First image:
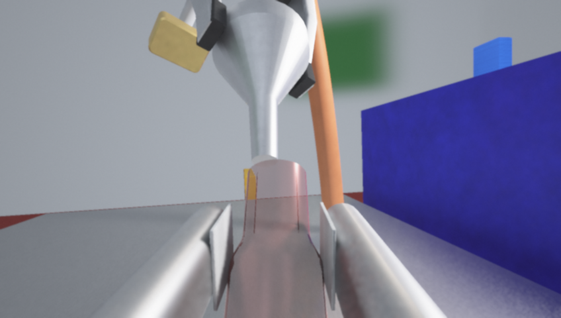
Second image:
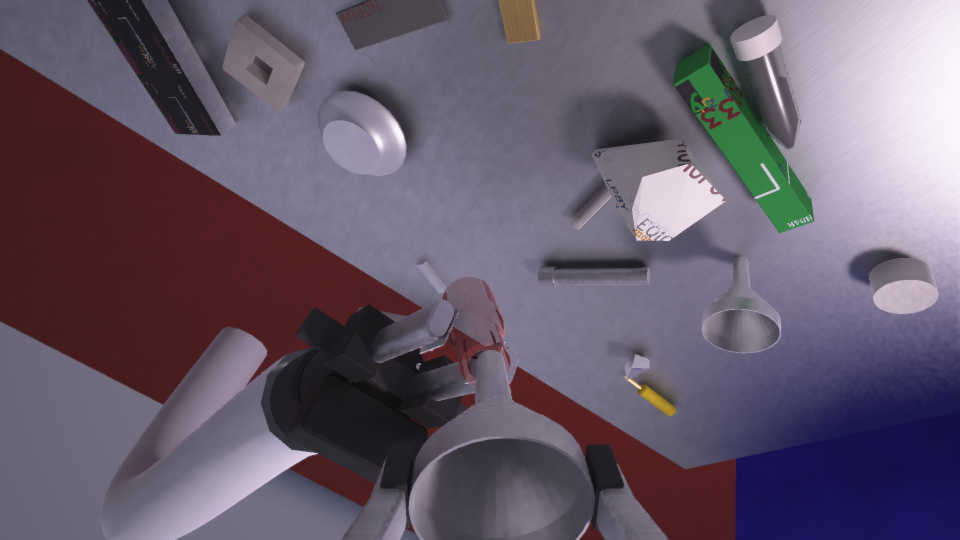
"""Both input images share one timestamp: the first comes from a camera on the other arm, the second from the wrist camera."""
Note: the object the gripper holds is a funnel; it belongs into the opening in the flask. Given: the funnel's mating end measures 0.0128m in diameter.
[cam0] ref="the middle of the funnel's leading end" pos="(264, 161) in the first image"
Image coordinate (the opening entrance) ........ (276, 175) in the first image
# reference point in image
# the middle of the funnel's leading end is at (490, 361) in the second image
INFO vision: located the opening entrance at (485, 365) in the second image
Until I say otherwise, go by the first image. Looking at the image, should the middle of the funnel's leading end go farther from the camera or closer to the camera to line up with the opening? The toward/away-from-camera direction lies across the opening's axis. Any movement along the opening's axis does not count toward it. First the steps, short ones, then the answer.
The first image: leading end at (264, 161), opening at (276, 175)
The second image: leading end at (490, 361), opening at (485, 365)
Let g be the gap along the axis, d the offset away from the first image's camera, and s the offset to the right in the first image
s ≈ -4.6 mm
In the first image it looks 5.6 mm out along the axis: 0.86 g - 0.52 d - 0.01 s = 5.6
In the second image it looks 2.2 mm across the axis (right is positive): 0.77 d + 0.63 s = 2.2
Solving: g = 10.5 mm, d = 6.6 mm
Answer: closer
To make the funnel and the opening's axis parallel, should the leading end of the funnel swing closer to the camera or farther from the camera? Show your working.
Leading end at (264, 161)
50 mm back along its center line: (262, 69)
If it were straight, that would be at (267, 77)
The difference has a component of 8.3 px closer to the camera
At about 1.71 px/mm, that's 8.3 / 1.71 = 4.9 mm
Its tail end leans asin(4.9 / 50) = 6° that way, so its leading end points farther from the camera
Answer: closer
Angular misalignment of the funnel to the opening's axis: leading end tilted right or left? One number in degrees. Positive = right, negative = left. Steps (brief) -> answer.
Leading end at (264, 161)
50 mm back along its center line: (262, 69)
If it were straight, that would be at (267, 77)
The difference has a component of 5.8 px left
At about 2.07 px/mm, that's 5.8 / 2.07 = 2.8 mm
Its tail end leans asin(2.8 / 50) = 3° that way, so its leading end points right
Answer: 3
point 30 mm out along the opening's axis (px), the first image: (277, 112)
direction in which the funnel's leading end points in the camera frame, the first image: [0.05, 0.87, -0.48]
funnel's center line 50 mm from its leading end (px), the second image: (498, 459)
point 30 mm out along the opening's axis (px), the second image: (497, 411)
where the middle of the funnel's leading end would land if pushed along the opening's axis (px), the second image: (486, 347)
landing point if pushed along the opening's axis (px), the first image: (263, 184)
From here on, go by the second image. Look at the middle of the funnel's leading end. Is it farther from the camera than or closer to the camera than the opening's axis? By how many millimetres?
closer, 7.7 mm
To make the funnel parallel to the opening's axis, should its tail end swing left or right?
right
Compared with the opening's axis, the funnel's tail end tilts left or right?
left
